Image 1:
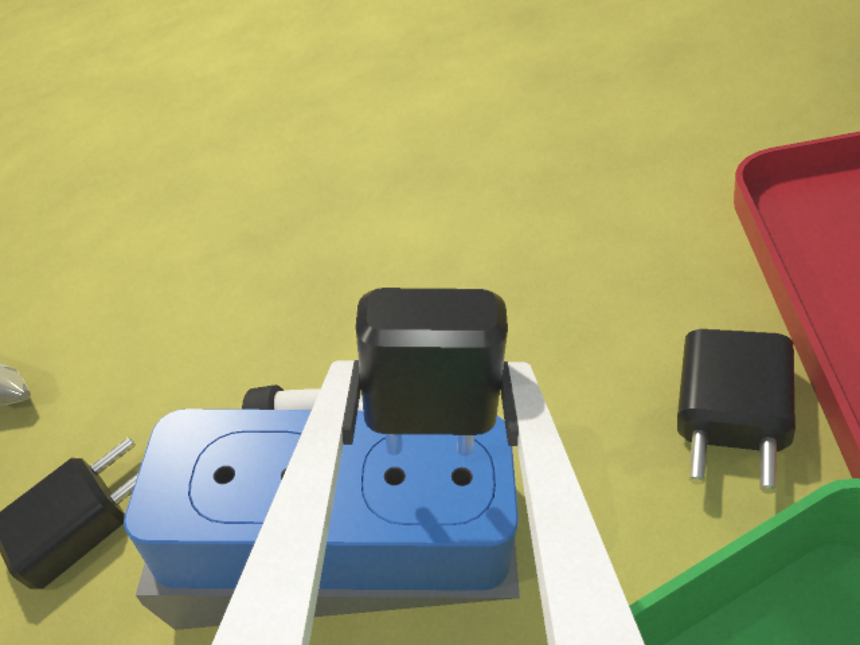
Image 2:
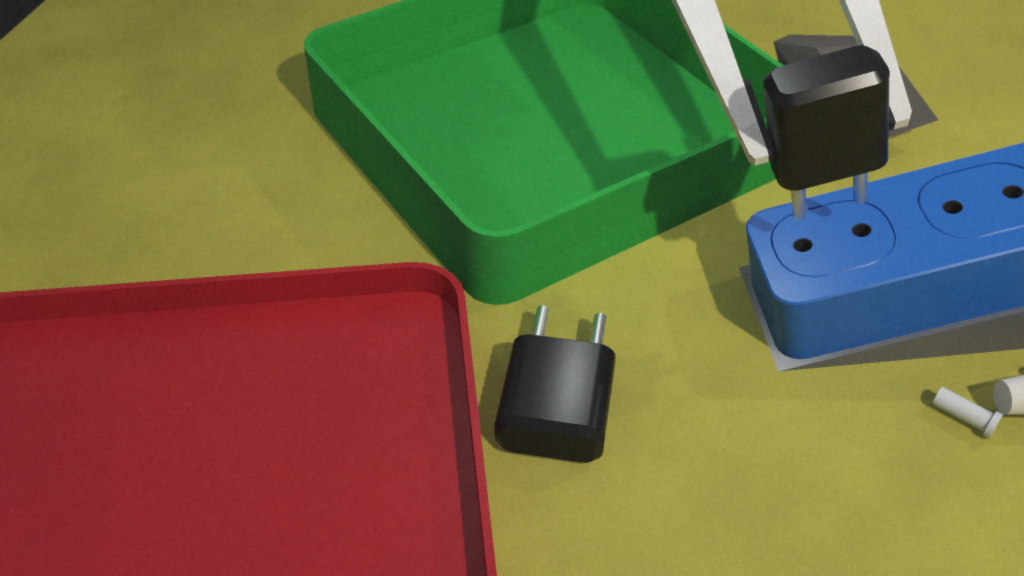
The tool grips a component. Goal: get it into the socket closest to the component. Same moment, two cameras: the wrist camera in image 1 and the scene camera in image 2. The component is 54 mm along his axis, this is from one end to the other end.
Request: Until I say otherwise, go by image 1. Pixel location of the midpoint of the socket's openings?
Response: (428, 476)

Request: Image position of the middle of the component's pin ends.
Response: (429, 449)

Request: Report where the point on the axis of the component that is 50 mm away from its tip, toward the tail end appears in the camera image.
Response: (431, 321)

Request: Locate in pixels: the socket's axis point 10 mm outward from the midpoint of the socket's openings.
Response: (428, 456)

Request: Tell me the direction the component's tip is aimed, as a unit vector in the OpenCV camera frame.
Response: [-0.01, 0.69, 0.73]

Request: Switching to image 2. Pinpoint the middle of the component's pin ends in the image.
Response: (830, 207)

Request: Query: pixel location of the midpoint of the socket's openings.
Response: (832, 237)

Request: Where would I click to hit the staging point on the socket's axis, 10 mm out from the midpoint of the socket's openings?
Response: (831, 215)

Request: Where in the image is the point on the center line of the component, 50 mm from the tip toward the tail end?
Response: (825, 80)

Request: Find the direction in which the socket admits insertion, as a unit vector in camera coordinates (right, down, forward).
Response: [0.23, 0.66, 0.71]

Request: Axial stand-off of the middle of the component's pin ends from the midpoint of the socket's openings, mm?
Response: 13 mm

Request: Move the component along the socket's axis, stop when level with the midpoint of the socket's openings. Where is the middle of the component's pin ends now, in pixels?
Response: (831, 237)

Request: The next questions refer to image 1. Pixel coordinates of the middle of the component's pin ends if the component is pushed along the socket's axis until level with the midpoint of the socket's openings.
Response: (429, 476)

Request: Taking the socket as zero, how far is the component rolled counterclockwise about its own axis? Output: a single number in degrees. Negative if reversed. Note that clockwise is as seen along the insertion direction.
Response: 0.0

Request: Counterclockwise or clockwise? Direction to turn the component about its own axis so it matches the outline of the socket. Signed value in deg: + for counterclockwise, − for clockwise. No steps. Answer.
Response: 0.0

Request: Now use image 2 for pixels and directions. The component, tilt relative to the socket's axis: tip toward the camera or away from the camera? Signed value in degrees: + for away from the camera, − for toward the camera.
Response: +0.2
